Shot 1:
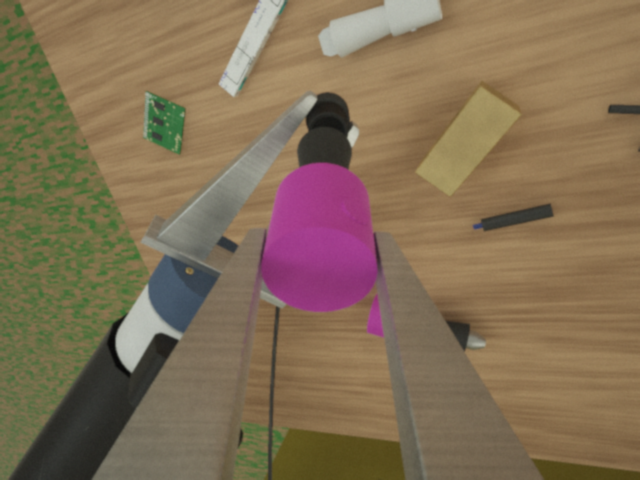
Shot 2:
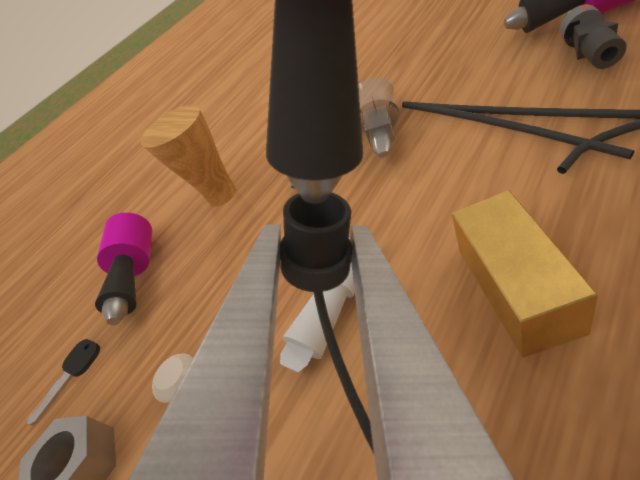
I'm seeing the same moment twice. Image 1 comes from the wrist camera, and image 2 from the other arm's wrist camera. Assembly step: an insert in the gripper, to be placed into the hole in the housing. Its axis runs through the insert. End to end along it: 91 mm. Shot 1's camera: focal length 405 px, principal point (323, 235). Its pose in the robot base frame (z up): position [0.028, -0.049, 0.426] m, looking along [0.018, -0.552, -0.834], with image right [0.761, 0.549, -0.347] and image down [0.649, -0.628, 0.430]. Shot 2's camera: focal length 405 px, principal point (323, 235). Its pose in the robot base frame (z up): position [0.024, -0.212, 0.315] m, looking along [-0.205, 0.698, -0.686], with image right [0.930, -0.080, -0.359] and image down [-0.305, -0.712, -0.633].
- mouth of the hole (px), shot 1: (328, 132)
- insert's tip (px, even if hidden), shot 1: (325, 139)
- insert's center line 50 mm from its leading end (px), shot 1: (322, 197)
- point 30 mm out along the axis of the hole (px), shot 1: (329, 162)
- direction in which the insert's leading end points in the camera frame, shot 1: [0.02, -0.62, 0.78]
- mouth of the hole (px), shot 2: (317, 209)
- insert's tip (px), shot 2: (314, 194)
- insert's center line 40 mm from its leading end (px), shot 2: (313, 42)
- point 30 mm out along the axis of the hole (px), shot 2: (320, 111)
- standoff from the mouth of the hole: 6 mm
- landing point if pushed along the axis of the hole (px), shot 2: (314, 212)
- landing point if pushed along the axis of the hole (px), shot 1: (325, 133)
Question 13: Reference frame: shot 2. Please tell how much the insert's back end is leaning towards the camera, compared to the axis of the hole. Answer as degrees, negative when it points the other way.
1.2
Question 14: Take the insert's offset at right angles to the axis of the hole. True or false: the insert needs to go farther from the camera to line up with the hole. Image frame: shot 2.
True
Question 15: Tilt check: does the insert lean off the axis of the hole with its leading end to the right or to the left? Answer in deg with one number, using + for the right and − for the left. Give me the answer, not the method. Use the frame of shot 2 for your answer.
1.5
